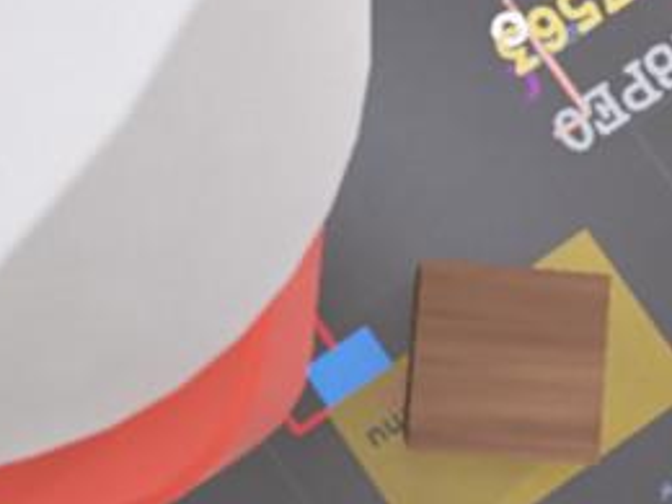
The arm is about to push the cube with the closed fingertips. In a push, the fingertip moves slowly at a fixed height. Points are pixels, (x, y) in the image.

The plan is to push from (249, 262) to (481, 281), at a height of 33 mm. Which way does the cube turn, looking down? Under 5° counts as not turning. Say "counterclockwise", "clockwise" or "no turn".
clockwise
